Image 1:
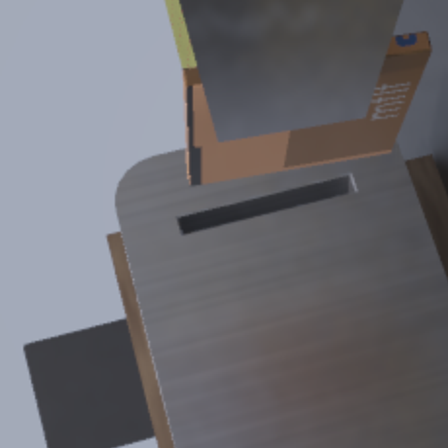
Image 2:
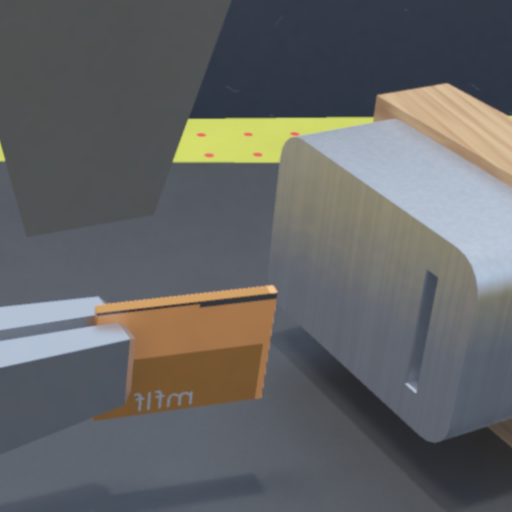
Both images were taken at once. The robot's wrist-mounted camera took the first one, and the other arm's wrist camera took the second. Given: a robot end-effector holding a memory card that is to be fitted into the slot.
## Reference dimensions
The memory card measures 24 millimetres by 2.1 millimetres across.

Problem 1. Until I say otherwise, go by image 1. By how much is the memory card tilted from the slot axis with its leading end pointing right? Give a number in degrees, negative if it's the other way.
-3

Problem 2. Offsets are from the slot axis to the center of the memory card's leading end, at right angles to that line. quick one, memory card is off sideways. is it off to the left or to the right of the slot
to the right
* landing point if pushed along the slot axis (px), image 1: (288, 258)
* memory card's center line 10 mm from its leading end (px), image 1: (294, 133)
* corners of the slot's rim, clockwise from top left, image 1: (178, 216), (349, 174), (355, 190), (182, 233)
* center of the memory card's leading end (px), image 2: (267, 343)
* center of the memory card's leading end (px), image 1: (289, 161)
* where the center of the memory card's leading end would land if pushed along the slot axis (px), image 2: (391, 311)

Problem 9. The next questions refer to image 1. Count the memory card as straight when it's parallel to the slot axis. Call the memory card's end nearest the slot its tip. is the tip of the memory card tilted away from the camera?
yes

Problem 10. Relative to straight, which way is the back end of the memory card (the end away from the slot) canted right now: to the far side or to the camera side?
Camera side
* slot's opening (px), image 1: (267, 203)

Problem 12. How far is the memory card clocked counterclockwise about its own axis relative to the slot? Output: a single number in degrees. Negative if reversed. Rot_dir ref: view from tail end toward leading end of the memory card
-4

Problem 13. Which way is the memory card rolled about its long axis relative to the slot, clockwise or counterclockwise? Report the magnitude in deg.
4° clockwise
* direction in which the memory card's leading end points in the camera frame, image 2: [0.97, -0.10, 0.24]
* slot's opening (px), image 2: (421, 332)
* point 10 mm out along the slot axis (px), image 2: (376, 344)
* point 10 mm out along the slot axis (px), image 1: (266, 168)

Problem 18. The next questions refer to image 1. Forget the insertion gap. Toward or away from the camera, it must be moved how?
Away from the camera

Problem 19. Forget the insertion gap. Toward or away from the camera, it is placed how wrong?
Too much toward the camera
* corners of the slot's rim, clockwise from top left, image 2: (427, 271), (437, 278), (415, 391), (406, 383)
